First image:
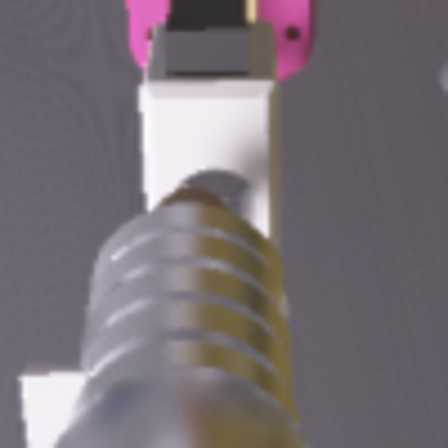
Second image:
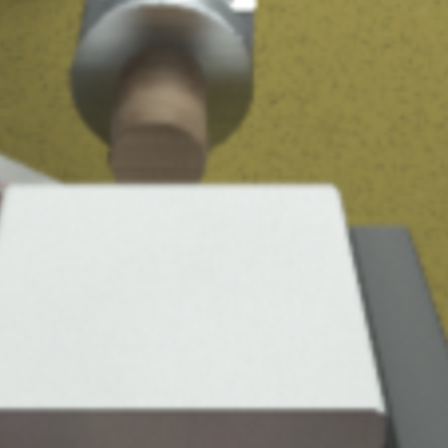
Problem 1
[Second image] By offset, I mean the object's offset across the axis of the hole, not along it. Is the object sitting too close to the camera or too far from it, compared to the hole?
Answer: Too close
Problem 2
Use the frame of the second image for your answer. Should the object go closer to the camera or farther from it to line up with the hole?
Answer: Farther
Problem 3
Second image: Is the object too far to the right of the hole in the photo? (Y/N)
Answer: N
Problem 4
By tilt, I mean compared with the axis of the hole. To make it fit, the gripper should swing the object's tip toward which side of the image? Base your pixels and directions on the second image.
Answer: Right
